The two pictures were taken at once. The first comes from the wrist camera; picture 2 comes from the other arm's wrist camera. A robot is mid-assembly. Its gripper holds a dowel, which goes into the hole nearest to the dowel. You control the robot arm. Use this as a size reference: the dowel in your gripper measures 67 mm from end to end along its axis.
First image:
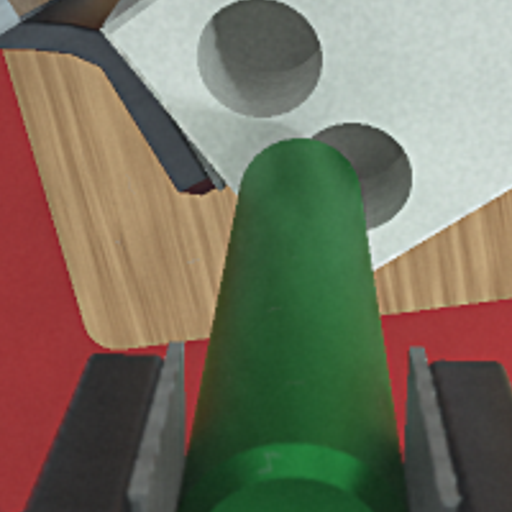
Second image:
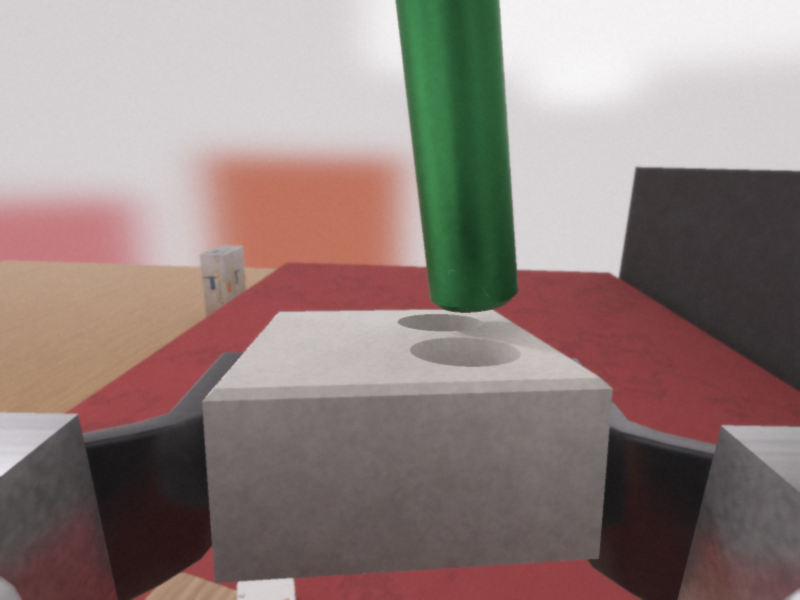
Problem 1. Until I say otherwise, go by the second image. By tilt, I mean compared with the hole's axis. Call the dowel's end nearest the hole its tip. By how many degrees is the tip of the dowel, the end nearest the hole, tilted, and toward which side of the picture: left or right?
7° to the right
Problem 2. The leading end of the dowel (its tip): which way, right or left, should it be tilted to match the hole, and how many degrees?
Left, 7°
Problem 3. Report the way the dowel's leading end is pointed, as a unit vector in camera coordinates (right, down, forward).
[0.13, 0.95, 0.28]
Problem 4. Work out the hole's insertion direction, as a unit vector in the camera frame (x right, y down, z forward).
[0.00, 0.99, 0.16]
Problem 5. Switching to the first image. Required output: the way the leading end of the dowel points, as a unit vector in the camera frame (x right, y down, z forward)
[0.00, -0.30, 0.95]
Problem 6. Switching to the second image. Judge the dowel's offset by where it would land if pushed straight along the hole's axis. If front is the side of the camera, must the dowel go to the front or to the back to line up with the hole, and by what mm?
To the back, 1.9 mm.
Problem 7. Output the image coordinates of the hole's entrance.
(439, 321)
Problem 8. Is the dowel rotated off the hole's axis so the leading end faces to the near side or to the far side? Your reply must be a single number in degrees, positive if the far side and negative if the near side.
8
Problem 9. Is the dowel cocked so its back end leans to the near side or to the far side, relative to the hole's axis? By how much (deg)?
8 deg to the near side
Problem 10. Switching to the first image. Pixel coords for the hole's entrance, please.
(352, 178)
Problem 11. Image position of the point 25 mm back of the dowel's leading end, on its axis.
(298, 277)
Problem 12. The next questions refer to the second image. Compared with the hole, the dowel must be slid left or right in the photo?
Left
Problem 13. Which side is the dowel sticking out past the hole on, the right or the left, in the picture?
right
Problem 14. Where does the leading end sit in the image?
(474, 301)
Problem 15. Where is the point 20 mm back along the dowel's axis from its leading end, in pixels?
(461, 157)
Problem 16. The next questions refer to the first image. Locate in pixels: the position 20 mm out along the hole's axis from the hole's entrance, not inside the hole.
(347, 272)
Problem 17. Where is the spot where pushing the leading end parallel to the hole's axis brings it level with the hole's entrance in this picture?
(302, 179)
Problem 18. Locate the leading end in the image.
(300, 194)
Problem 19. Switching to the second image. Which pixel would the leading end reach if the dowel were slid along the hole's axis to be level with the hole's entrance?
(473, 325)
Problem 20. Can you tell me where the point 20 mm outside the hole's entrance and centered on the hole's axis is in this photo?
(442, 185)
